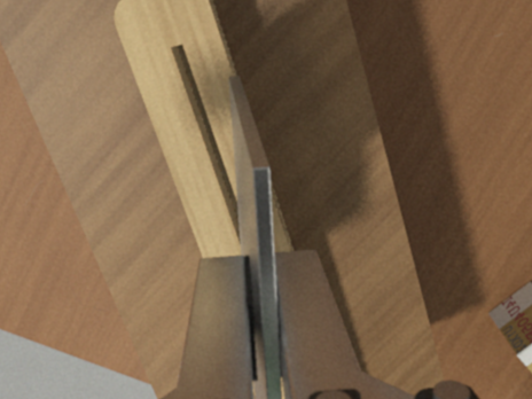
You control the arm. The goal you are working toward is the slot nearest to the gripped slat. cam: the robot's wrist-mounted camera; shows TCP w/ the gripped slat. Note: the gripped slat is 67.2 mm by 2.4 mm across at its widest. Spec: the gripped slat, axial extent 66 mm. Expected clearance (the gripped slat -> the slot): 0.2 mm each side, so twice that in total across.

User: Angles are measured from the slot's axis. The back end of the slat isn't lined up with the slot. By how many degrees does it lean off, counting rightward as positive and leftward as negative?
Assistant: +2°
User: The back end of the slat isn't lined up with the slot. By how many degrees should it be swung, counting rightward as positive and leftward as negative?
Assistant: -2°
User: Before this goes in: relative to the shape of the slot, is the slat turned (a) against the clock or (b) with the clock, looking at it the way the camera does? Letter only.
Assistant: b
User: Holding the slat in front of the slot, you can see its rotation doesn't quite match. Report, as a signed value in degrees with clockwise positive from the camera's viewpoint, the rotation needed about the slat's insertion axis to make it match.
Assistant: -14 degrees
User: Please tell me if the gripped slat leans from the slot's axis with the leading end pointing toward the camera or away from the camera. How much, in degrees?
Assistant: Away, 1 degree
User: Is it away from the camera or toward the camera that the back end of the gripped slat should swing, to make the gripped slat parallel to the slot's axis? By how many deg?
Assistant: Away, 1 degree
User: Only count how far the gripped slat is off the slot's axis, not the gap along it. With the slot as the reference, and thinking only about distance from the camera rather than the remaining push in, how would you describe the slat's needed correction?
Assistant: Closer to the camera
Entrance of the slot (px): [224, 181]
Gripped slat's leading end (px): [243, 214]
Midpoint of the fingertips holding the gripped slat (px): [260, 289]
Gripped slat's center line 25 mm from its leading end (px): [251, 258]
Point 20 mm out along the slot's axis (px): [225, 214]
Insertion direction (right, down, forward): [-0.12, -0.35, 0.93]
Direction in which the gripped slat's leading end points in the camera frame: [-0.15, -0.33, 0.93]
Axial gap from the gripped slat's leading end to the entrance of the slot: 1.9 mm
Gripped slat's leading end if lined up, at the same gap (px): [224, 184]
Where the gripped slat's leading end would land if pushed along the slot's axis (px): [242, 211]
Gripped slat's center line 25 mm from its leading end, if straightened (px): [248, 261]
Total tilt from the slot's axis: 2 degrees
